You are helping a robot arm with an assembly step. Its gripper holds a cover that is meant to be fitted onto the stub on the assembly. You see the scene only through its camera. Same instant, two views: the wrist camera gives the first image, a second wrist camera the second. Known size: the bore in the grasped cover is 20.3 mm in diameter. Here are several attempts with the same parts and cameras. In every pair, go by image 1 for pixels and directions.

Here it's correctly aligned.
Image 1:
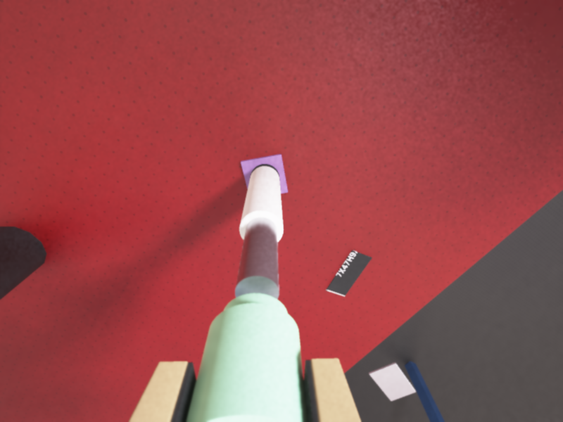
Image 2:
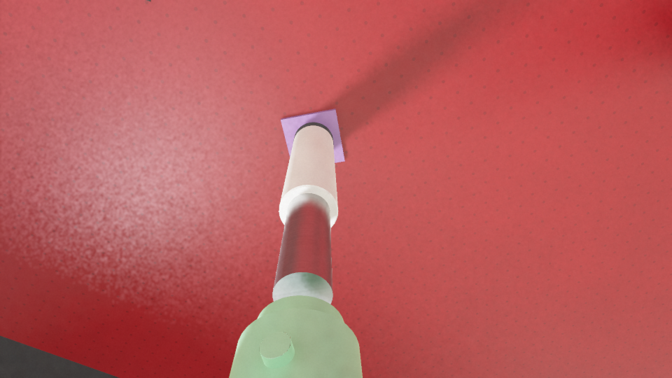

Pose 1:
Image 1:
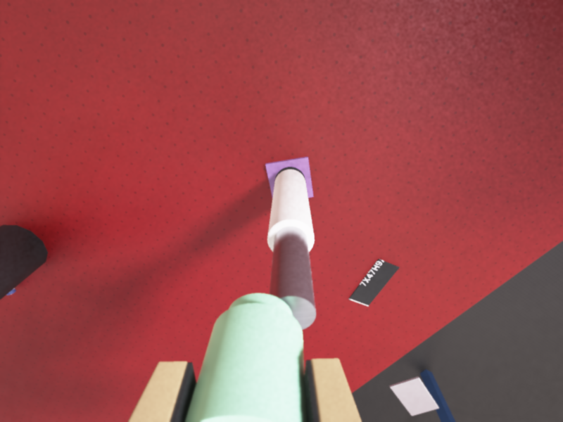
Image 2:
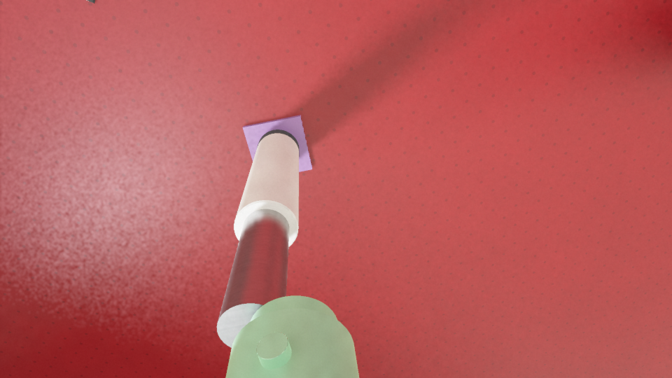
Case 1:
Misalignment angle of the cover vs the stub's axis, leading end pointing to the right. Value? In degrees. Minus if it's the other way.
0
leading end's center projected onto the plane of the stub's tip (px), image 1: (260, 314)
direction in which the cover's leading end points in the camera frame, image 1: [0.02, -0.45, 0.89]

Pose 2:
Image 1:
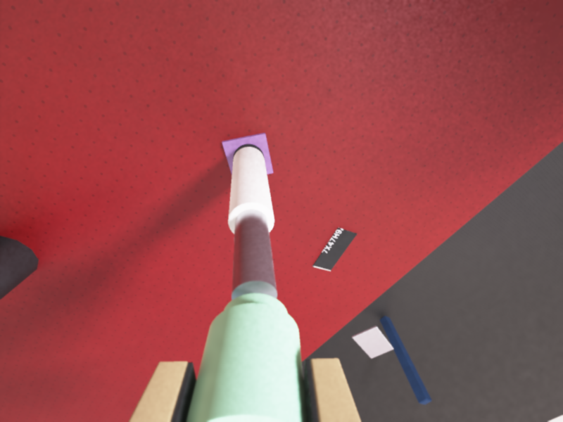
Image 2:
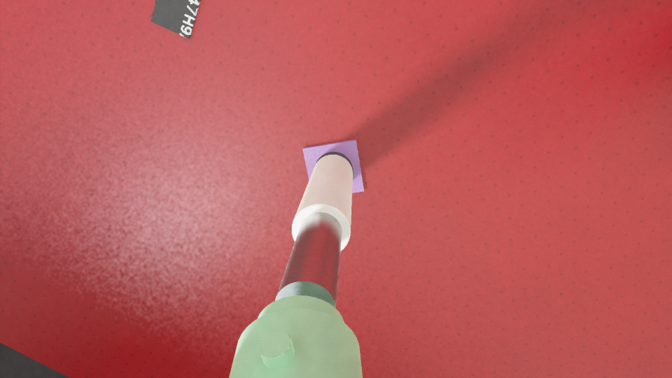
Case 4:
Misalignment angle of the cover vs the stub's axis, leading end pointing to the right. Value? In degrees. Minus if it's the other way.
5
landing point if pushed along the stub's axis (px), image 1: (254, 297)
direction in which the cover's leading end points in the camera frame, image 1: [-0.03, -0.44, 0.90]

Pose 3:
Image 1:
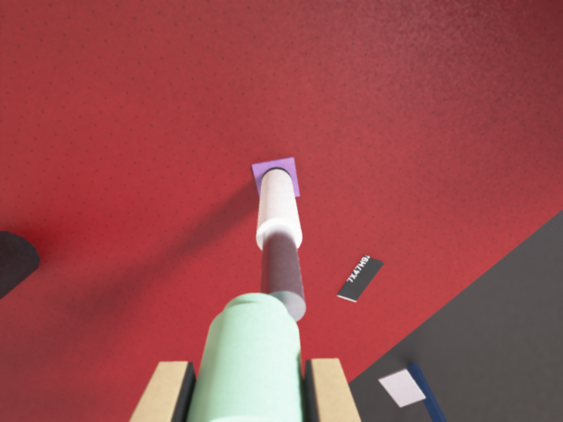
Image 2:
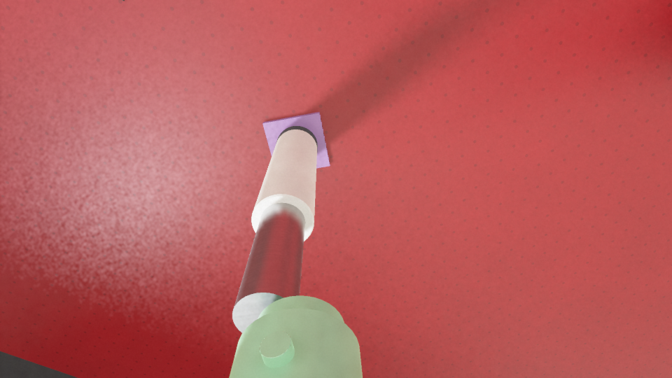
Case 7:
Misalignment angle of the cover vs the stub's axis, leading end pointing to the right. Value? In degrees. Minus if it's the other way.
0
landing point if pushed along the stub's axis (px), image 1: (255, 308)
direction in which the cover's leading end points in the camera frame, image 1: [-0.03, -0.45, 0.89]
